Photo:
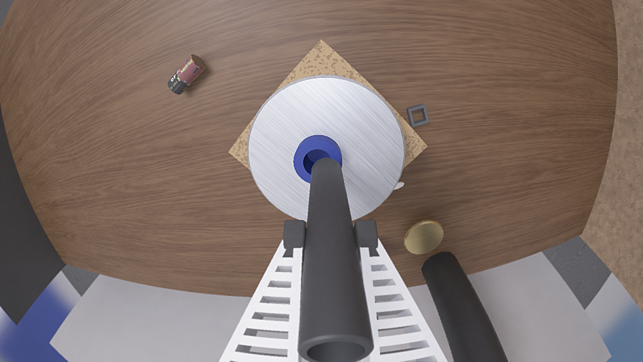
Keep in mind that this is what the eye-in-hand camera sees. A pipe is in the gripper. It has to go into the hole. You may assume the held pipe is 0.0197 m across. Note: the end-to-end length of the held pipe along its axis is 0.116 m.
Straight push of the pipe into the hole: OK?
Not yet. Tilt the pipe's back end 3° to the left, pivoting on its tip. Move the pipe 0.65 cm to the left and 0.14 cm toward the viewer. Then slide it straight in.
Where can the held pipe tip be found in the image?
(326, 171)
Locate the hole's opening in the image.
(317, 163)
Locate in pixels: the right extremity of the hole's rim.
(332, 164)
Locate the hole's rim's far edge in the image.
(316, 176)
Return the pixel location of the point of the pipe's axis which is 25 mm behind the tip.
(327, 189)
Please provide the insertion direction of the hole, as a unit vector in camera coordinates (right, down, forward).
[0.05, -0.43, 0.90]
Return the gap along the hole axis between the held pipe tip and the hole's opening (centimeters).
0.99
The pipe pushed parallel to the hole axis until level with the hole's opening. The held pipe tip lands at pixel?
(326, 166)
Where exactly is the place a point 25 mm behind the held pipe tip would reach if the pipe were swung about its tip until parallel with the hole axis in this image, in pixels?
(325, 190)
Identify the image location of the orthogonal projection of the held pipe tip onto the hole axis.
(316, 168)
